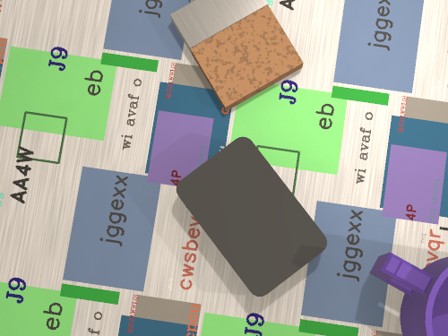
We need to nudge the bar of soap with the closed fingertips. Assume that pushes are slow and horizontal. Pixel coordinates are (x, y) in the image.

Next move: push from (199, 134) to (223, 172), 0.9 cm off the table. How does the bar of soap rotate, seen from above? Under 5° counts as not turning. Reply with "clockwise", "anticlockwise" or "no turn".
no turn
